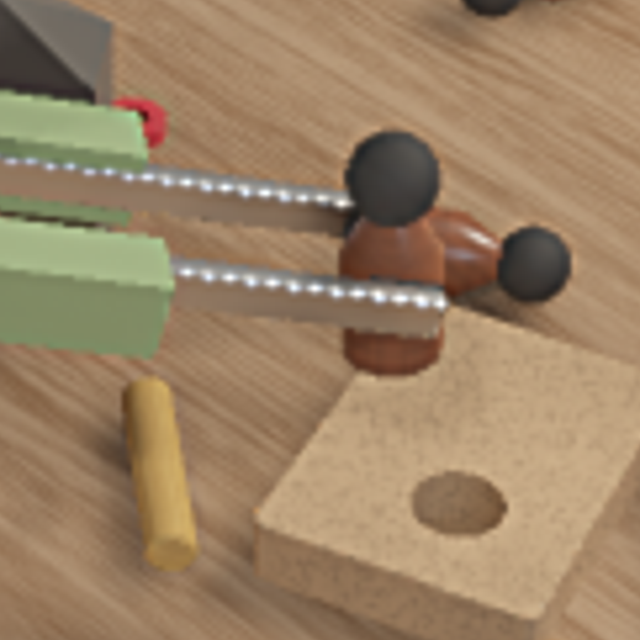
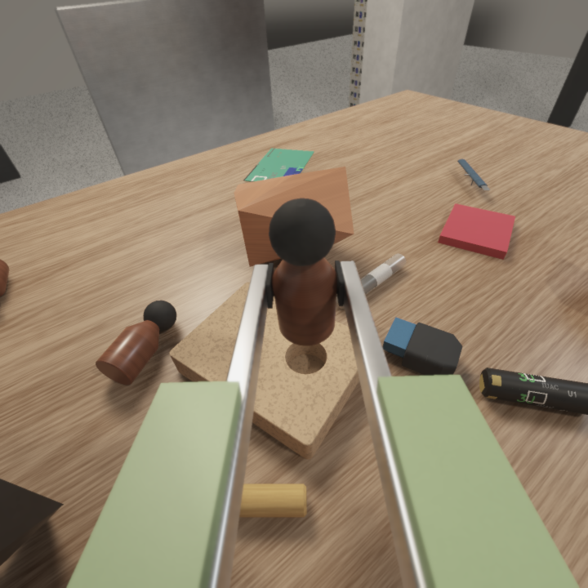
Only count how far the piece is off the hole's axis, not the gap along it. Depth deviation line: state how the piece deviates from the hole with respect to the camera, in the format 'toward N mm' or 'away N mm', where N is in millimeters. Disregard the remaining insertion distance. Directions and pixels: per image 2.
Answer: toward 18 mm
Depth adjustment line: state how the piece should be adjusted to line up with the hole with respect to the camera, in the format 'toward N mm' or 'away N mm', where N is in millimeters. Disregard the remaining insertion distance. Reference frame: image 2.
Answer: away 18 mm
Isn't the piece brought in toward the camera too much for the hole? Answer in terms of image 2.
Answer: Yes
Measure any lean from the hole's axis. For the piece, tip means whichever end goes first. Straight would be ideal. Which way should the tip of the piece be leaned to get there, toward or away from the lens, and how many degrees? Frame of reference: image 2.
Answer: Toward the lens, 3°
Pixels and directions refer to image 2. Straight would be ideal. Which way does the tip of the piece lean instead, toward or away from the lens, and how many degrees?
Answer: Away from the lens, 3°
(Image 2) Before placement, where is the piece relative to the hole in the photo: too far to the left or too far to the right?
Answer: It's too far to the right.
